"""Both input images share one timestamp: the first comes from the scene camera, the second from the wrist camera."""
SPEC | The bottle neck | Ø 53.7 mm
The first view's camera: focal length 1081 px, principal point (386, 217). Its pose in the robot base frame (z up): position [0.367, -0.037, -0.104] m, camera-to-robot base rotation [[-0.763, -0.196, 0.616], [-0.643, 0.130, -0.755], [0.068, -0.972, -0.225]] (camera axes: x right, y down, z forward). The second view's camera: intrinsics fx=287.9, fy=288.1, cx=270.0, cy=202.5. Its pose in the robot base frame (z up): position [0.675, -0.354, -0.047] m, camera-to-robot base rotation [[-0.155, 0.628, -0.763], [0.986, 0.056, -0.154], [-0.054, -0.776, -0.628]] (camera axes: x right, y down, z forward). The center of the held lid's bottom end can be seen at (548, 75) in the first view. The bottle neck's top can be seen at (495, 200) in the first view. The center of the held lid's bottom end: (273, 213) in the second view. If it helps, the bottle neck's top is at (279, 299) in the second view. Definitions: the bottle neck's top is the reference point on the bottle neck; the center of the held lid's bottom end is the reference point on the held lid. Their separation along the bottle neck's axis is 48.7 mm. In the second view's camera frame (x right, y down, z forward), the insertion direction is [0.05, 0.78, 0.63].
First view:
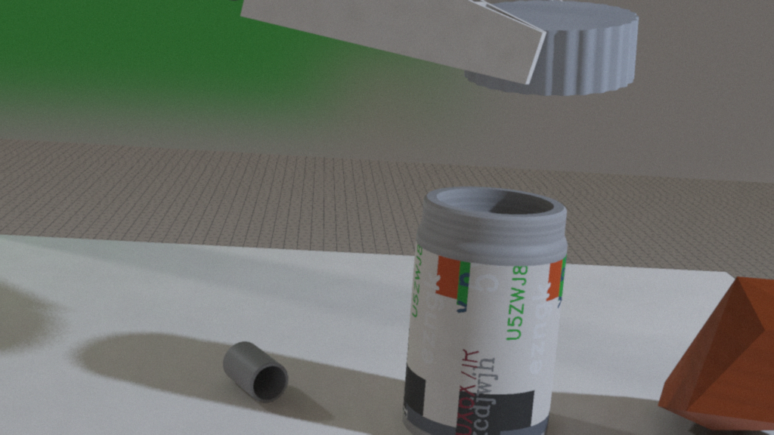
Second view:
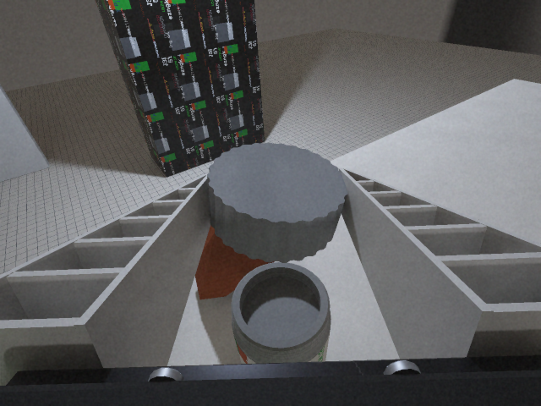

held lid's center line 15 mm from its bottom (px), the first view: (550, 33)
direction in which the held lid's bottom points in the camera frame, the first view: [0.01, 0.94, 0.35]
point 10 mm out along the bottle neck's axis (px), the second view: (279, 288)
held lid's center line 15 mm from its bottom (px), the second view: (276, 188)
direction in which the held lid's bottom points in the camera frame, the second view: [-0.10, 0.78, 0.62]
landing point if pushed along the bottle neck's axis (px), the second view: (277, 276)
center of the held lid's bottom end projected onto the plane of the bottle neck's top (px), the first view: (534, 207)

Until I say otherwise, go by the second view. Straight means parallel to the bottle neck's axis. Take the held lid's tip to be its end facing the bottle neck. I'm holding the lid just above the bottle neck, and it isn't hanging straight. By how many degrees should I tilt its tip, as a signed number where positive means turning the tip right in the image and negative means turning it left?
9°

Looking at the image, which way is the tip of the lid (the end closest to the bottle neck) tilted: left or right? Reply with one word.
left

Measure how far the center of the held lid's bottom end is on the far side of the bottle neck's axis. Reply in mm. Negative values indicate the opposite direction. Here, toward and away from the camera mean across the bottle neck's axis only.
15.6

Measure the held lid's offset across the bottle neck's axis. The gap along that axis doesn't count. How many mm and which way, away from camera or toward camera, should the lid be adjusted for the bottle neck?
15.6 mm toward the camera.

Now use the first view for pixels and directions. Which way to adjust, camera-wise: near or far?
Far.

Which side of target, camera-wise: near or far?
Near.

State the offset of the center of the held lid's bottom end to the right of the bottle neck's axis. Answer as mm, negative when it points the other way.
14.8

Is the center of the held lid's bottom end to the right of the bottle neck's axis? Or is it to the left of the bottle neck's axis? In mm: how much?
14.8 mm right
